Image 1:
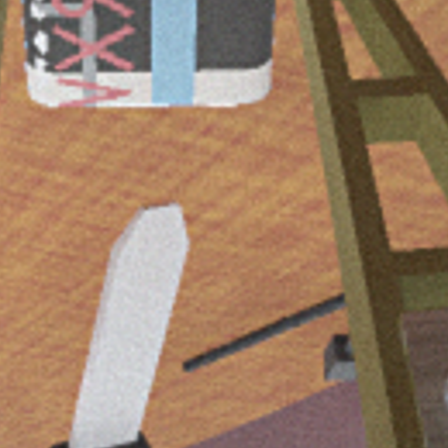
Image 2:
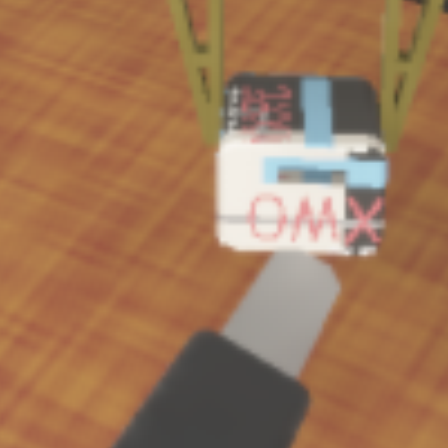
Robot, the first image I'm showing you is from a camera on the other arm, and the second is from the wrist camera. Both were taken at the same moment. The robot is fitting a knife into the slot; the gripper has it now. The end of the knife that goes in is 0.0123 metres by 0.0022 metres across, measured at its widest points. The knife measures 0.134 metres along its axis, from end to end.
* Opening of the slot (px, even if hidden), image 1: (163, 80)
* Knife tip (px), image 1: (160, 205)
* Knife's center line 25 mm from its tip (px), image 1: (131, 325)
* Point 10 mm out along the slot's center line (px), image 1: (162, 136)
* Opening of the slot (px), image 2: (312, 176)
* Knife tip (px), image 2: (313, 259)
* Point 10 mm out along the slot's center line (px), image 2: (313, 198)
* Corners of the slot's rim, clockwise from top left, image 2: (277, 167), (348, 170), (347, 185), (276, 182)
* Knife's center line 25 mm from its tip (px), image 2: (287, 306)
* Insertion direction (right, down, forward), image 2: [0.13, -0.59, 0.79]
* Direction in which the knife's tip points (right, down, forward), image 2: [0.32, -0.43, 0.84]
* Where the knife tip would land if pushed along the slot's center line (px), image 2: (311, 194)
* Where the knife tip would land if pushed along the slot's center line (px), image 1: (161, 63)

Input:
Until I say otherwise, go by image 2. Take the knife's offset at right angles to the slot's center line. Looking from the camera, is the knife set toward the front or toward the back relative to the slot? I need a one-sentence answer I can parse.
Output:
It is set toward the back.

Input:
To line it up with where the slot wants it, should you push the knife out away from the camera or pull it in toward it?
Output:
Pull in

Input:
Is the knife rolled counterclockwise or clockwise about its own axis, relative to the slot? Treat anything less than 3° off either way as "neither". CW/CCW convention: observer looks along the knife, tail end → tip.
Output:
Clockwise

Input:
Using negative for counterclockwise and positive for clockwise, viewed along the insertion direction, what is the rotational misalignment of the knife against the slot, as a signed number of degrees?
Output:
+26°

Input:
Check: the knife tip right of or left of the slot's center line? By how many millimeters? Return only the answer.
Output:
0.4 mm left

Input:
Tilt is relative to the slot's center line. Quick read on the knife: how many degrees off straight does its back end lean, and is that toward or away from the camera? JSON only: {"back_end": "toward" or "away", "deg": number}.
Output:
{"back_end": "toward", "deg": 10}

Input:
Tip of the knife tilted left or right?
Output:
Right

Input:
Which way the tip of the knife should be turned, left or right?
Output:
It should be turned to the left.
